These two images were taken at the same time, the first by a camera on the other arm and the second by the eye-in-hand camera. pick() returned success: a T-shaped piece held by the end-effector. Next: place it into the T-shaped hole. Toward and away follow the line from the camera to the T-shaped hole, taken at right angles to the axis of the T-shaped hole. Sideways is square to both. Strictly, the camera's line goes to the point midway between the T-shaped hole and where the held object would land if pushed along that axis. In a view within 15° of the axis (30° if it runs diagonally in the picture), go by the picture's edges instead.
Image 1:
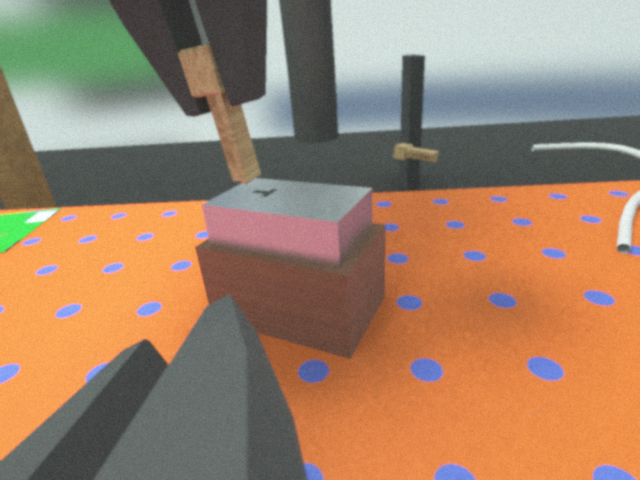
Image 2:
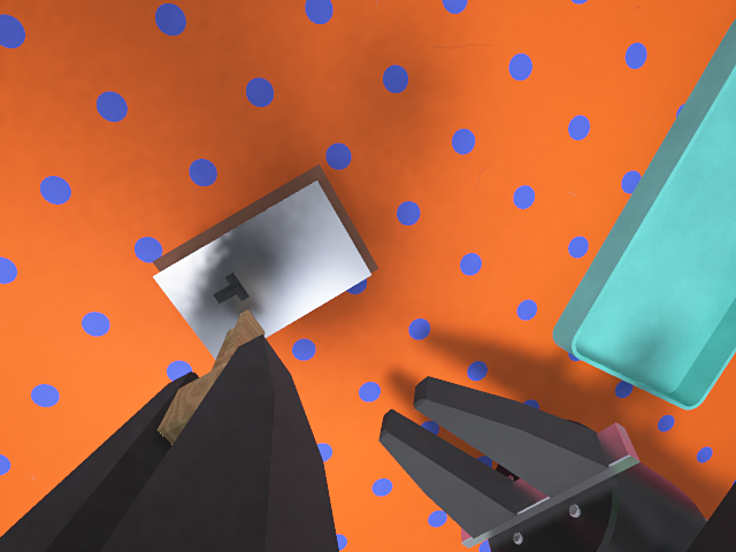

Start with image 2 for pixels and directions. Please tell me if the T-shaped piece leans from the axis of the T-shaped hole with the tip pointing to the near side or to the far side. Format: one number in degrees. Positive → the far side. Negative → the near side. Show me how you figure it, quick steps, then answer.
Tip at [244, 328]
10 mm back along its center line: [239, 341]
If it were straight, that would be at [240, 338]
The difference has a component of 3.6 px to the far side
At about 2.87 px/mm, that's 3.6 / 2.87 = 1.3 mm
Its back end leans asin(1.3 / 10) = 7° that way, so its tip points to the near side
Final answer: -7
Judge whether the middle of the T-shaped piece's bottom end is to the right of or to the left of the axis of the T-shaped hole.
right
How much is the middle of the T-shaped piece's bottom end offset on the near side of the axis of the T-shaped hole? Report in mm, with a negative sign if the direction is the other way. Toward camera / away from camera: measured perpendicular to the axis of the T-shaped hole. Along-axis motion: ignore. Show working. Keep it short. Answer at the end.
Image 2: tip at [244, 328], T-shaped hole at [228, 292]
Image 1: tip at [245, 179], T-shaped hole at [262, 192]
Let g be the gap along the axis, d the offset away from image 2's camera, and s the offset to the right in image 2
s ≈ 10.7 mm
In image 2 it looks 8.1 mm out along the axis: 0.3 g + 0.95 d - 0.11 s = 8.1
In image 1 it looks 6.8 mm out along the axis: 0.95 g + 0.02 d - 0.32 s = 6.8
Solving: g = 10.6 mm, d = 6.4 mm
Final answer: -6.4
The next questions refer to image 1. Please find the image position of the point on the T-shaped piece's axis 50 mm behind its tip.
[209, 59]
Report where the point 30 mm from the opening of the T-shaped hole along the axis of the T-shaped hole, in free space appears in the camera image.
[254, 129]
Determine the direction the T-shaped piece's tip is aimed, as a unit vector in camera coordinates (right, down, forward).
[0.19, 0.86, 0.47]
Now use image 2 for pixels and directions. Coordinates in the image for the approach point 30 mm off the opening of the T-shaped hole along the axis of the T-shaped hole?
[211, 317]
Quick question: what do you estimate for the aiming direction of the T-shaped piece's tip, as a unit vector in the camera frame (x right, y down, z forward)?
[-0.12, -0.34, 0.93]
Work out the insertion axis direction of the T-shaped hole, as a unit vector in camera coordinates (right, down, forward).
[-0.15, -0.22, 0.96]
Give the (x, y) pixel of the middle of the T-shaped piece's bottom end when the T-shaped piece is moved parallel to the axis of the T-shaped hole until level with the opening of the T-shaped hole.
[247, 318]
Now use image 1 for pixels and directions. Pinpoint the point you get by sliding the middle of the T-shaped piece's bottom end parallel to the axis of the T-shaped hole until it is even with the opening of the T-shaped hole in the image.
[248, 201]
